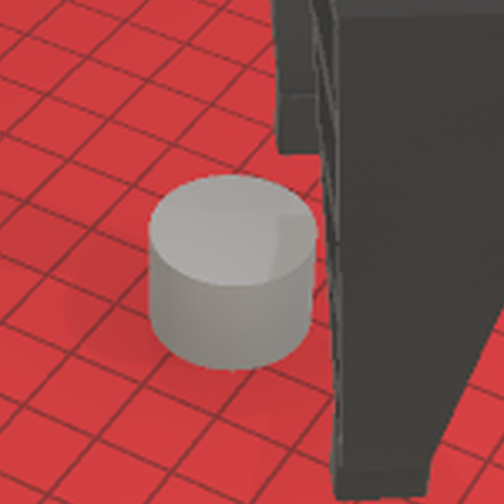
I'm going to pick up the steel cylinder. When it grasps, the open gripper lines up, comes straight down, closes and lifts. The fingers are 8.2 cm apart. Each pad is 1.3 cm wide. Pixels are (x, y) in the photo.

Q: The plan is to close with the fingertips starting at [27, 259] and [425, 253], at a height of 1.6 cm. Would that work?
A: Yes.
